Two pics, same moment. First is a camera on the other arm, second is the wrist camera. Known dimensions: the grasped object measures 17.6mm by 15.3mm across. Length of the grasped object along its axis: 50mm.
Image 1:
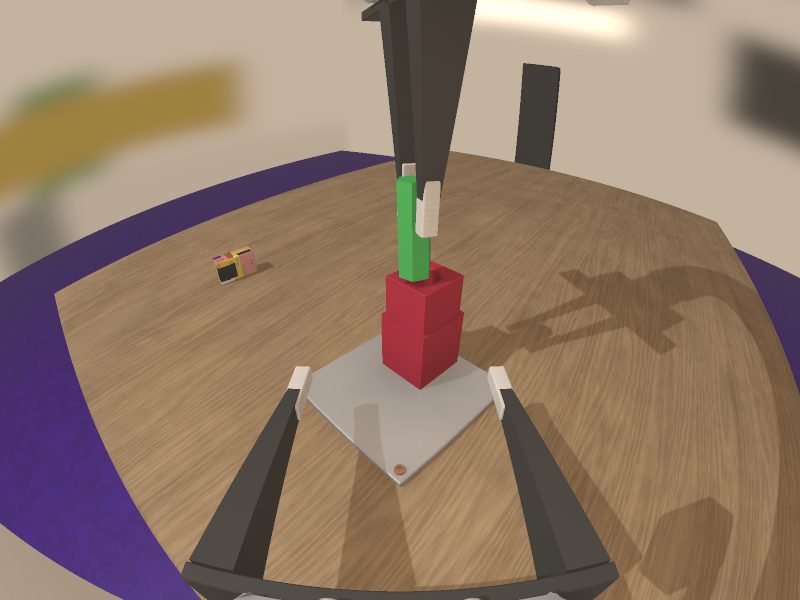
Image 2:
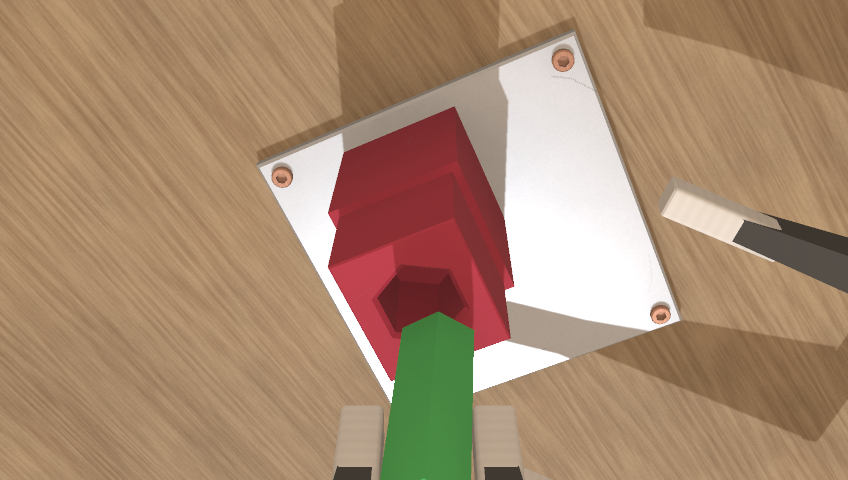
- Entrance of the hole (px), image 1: [425, 275]
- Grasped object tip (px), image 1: [414, 274]
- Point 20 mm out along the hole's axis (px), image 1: [427, 241]
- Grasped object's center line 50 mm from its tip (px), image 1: [414, 179]
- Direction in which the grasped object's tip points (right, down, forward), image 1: [0.02, 0.86, 0.52]
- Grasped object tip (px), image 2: [438, 346]
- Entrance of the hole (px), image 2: [420, 304]
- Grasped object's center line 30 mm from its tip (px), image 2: [430, 438]
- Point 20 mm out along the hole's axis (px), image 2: [419, 357]
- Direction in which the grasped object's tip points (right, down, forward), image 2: [0.06, -0.46, 0.89]
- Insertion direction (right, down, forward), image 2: [0.01, -0.44, 0.90]
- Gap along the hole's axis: 4 mm
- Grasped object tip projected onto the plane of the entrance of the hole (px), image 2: [438, 335]
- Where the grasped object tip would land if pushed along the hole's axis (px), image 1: [414, 280]

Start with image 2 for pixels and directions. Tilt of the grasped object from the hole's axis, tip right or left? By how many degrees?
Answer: Right, 3°

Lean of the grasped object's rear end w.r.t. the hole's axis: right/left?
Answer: Left

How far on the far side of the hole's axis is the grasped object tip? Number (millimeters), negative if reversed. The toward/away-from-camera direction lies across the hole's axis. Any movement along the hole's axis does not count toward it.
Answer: 8

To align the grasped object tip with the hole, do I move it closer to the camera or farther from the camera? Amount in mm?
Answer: Closer, 8 mm

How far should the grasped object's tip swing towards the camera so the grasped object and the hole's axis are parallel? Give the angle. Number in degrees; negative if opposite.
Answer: -1

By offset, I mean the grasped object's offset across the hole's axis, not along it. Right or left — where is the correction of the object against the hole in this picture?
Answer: Left

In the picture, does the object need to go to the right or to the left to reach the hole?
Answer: It needs to go to the left.

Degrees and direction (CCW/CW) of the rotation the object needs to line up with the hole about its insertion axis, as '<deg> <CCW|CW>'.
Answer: 24 CCW

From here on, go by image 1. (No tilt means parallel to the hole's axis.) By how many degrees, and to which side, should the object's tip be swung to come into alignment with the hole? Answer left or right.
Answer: 2 degrees, left

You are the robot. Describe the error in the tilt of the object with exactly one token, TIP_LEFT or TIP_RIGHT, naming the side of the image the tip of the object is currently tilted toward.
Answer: TIP_RIGHT
